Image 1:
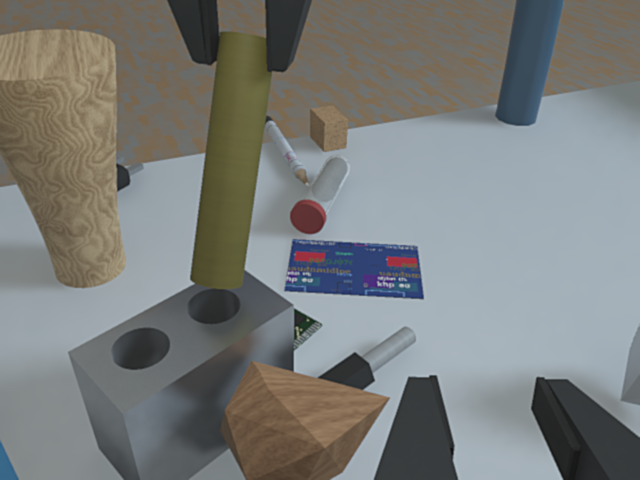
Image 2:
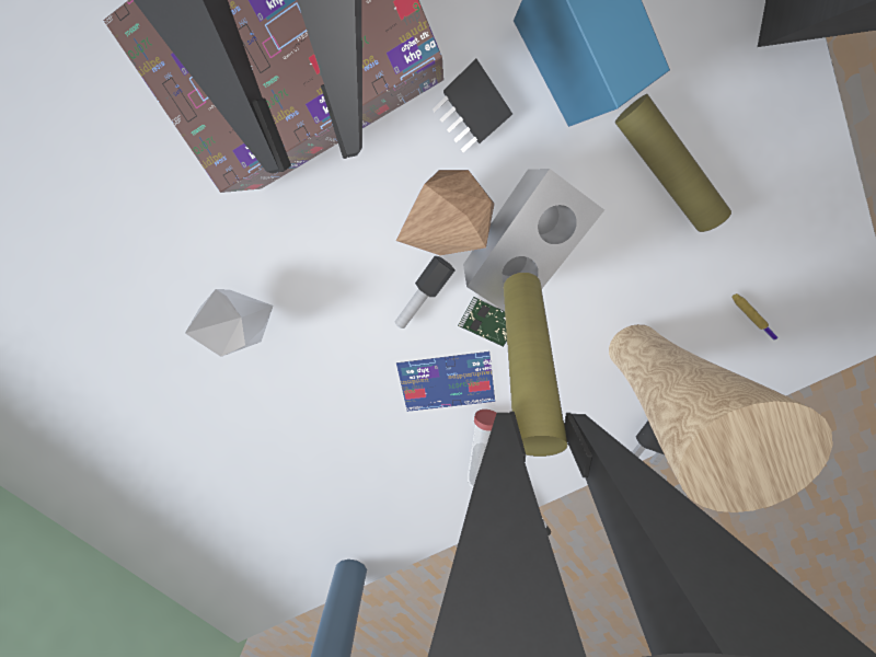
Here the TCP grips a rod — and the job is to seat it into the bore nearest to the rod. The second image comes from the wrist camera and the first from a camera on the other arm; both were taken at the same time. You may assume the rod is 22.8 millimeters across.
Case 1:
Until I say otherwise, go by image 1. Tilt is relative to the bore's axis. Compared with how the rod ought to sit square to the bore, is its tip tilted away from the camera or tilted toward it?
Toward it
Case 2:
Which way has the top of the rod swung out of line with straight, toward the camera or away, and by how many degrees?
Away from the camera, 23°
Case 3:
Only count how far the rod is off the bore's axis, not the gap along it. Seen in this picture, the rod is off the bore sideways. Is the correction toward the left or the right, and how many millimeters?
Toward the left, 2.2 mm
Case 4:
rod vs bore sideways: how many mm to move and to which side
2.2 mm, left
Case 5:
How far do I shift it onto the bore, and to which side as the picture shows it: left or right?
2.2 mm to the left
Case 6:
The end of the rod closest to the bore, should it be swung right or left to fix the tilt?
It should be swung right.
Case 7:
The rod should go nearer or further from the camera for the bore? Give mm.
Nearer, 4.6 mm.
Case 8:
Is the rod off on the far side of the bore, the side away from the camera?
Yes
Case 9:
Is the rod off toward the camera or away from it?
away
